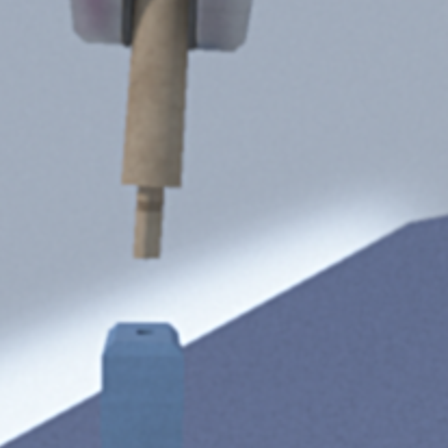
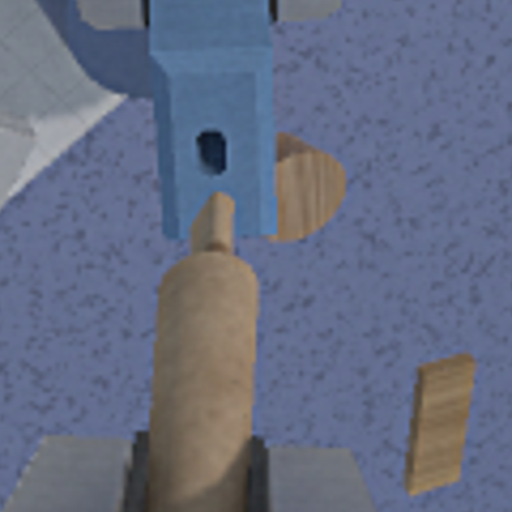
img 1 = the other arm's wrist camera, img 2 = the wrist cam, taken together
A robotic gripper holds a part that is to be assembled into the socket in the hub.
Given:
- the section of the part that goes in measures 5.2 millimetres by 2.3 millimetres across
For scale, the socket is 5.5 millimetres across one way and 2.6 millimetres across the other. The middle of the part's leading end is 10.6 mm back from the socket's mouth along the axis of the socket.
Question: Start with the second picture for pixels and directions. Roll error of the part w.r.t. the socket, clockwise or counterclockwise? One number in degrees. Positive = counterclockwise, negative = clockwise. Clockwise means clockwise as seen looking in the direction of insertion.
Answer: -29

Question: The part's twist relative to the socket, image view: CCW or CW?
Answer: CW

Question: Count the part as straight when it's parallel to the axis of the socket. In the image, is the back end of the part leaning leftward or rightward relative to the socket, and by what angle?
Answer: Leftward, 3°

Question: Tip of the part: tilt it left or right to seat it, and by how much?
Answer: Left by 3°

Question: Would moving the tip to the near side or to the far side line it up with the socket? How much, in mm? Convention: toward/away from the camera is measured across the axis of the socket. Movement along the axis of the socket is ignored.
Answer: 2.0 mm to the far side
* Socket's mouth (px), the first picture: (145, 331)
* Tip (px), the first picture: (146, 258)
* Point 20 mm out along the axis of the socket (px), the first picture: (146, 189)
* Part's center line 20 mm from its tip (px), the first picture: (156, 111)
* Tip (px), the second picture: (212, 213)
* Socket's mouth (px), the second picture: (211, 153)
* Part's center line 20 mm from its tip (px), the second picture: (202, 381)
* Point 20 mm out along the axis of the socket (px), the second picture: (217, 305)
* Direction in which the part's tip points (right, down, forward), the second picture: [0.00, -0.61, 0.79]
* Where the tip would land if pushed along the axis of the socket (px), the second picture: (209, 136)
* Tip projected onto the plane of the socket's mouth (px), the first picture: (146, 333)
